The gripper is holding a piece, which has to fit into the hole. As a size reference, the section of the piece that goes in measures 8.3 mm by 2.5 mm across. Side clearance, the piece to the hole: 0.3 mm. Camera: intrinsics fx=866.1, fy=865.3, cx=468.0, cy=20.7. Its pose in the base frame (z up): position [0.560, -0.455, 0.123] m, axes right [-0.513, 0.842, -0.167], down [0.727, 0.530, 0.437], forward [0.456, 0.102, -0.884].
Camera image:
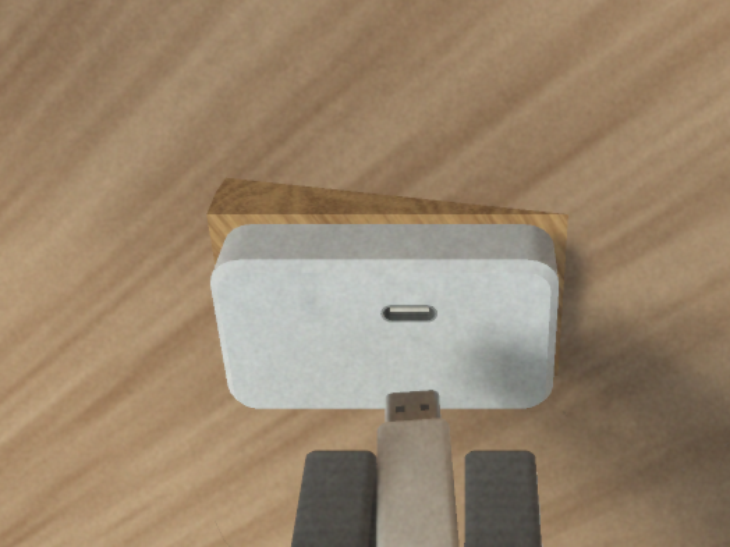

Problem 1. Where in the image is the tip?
[412, 395]
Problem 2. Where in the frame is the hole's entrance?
[409, 313]
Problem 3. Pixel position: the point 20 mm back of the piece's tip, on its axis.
[416, 519]
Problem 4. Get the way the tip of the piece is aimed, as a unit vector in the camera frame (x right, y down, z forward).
[-0.09, -0.44, 0.90]
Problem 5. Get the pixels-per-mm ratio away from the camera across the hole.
4.4
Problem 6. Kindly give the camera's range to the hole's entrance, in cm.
15.7 cm
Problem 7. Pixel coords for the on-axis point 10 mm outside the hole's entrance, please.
[405, 359]
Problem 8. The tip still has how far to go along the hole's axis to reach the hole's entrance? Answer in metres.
0.0169 m
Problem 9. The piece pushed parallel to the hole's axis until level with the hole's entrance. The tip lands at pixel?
[417, 314]
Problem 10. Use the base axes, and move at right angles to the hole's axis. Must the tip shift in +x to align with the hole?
Yes
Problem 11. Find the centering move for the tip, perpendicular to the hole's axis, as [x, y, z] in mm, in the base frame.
[0.7, -1.3, 0.2]
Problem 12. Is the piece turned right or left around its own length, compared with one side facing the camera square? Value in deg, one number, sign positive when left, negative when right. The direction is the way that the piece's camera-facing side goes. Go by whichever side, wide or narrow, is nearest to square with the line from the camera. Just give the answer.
0
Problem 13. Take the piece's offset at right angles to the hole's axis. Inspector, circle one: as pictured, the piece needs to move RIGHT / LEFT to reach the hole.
Left
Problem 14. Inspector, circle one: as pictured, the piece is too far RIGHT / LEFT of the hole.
Right
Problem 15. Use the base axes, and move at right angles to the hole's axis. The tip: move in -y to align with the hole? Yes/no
Yes
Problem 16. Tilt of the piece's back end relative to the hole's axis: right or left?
Right
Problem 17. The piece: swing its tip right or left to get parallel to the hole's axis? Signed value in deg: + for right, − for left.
5
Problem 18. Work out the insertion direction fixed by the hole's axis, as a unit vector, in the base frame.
[0.09, -0.14, -0.99]
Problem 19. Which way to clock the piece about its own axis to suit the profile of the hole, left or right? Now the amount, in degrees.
0°
